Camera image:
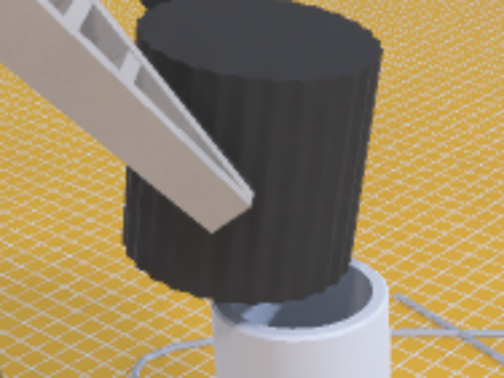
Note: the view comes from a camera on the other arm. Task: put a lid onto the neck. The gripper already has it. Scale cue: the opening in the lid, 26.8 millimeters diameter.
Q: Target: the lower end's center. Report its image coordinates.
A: [236, 245]

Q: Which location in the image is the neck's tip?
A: [299, 290]

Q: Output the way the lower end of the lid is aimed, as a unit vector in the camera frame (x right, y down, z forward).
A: [-0.10, 0.89, 0.45]

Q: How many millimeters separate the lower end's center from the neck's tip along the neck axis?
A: 6 mm

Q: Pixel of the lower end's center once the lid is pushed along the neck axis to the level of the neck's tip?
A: [239, 280]

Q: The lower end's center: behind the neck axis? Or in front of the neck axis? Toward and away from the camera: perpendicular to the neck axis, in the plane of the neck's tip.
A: Behind

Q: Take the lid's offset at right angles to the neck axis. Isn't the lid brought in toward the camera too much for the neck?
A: No

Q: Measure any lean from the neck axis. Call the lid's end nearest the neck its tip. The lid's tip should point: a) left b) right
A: b

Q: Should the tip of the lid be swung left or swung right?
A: It should be swung right.

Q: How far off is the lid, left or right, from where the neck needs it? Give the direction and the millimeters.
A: 8 mm left

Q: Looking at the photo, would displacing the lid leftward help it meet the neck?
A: No
